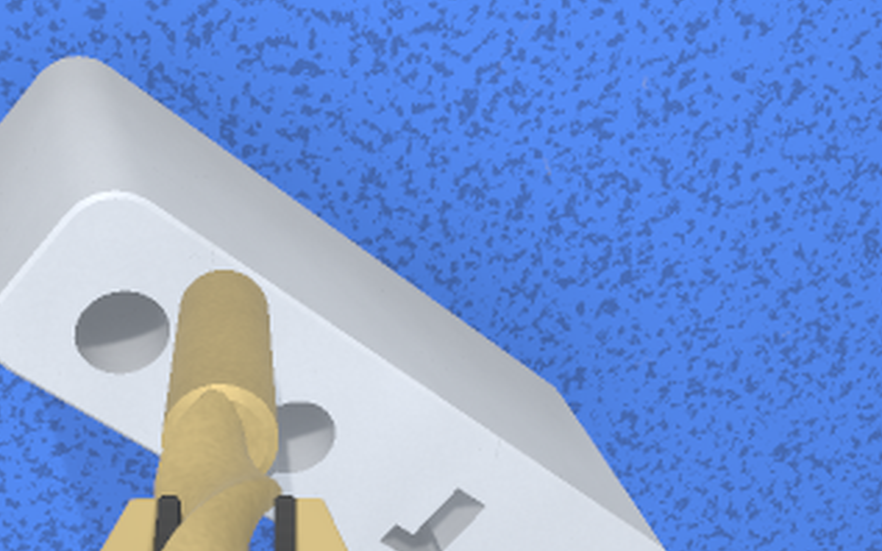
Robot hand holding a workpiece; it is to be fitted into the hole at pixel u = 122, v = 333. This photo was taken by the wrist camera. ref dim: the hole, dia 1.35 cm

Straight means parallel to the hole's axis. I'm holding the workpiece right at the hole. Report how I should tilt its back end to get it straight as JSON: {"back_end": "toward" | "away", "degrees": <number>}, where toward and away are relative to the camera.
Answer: {"back_end": "away", "degrees": 16}
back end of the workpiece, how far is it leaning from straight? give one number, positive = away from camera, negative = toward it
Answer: -16°
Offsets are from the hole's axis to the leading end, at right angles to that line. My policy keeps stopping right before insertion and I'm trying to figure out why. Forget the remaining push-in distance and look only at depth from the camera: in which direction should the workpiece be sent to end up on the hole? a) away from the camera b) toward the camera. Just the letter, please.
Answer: a
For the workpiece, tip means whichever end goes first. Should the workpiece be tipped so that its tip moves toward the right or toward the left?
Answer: Its tip should move toward the left.
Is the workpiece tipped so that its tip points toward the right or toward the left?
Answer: Its tip points toward the right.
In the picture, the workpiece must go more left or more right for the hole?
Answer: More left
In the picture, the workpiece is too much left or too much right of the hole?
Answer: Too much right
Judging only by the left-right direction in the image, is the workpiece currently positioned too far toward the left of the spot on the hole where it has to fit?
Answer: No
